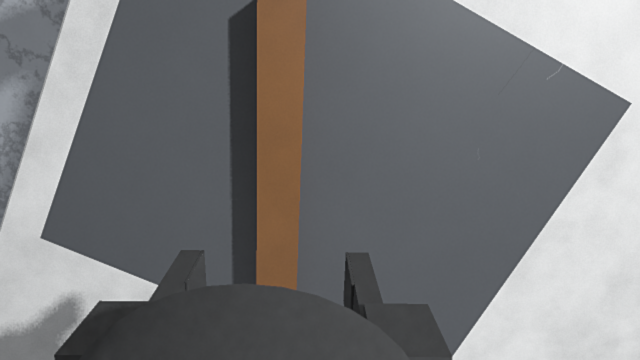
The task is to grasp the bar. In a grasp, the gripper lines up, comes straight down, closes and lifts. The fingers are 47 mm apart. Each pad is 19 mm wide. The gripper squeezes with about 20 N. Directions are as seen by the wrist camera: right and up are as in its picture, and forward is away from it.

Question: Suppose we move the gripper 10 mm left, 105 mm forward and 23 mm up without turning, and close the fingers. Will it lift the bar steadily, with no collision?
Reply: No.

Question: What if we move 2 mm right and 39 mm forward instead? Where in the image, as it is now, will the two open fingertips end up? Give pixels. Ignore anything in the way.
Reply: [236, 254] and [344, 256]

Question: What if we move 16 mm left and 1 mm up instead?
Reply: [159, 271] and [298, 272]
